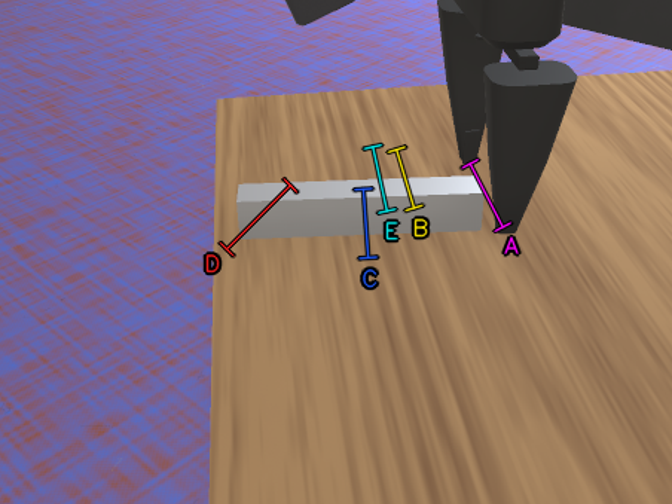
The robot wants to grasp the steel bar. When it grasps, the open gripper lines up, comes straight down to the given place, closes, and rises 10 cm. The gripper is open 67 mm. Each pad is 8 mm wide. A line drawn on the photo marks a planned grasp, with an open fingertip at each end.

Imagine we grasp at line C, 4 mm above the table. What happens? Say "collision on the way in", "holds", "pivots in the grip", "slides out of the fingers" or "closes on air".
holds
